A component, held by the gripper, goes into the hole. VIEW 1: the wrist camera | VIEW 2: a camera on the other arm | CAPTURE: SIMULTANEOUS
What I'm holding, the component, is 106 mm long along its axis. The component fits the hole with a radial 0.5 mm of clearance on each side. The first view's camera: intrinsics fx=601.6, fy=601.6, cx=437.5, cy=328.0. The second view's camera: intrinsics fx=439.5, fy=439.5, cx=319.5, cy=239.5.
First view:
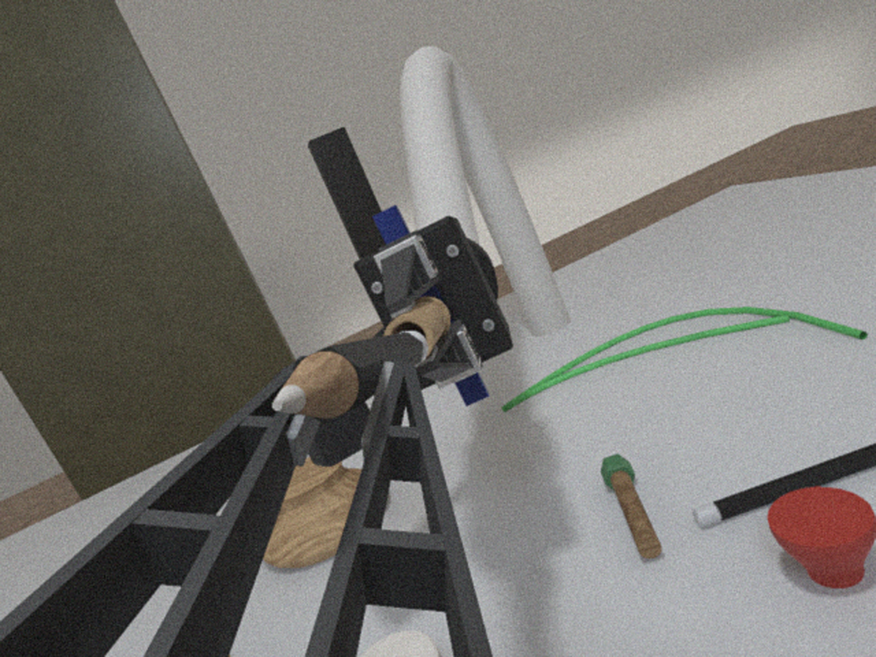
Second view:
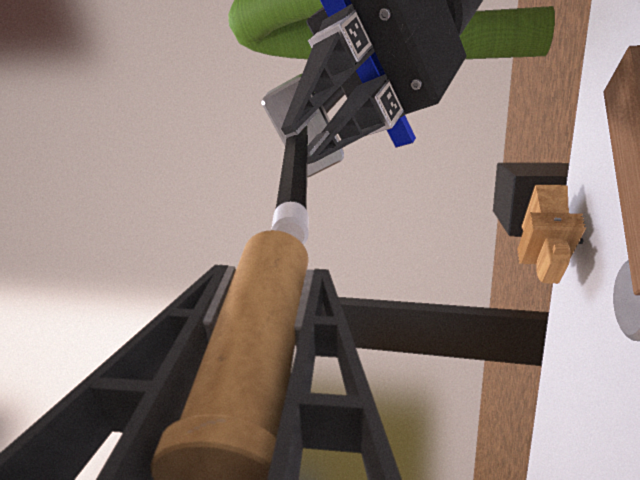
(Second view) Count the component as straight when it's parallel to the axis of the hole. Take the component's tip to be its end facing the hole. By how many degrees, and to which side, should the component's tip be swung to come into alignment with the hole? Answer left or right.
4 degrees, left
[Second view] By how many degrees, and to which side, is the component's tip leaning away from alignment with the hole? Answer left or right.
4 degrees, right
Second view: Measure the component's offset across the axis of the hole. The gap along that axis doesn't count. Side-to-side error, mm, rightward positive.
1.9 mm
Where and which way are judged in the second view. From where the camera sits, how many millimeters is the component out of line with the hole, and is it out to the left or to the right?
1.9 mm, to the right
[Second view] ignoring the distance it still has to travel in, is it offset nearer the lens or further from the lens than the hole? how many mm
further from the lens, 1.7 mm
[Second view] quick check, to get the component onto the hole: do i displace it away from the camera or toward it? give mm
toward the camera, 1.7 mm
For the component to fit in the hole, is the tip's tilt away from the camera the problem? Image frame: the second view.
No
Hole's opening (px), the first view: (408, 340)
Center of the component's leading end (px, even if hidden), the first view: (411, 348)
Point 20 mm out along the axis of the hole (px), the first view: (397, 352)
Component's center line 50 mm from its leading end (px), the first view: (380, 361)
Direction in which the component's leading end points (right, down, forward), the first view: [0.07, -0.02, 1.00]
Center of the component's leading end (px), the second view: (289, 235)
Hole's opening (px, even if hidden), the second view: (275, 257)
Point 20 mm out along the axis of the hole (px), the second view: (288, 211)
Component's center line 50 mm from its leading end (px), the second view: (295, 164)
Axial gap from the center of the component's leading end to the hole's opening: 0.0121 m
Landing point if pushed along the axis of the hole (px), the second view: (282, 265)
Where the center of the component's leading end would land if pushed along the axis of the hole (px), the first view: (416, 341)
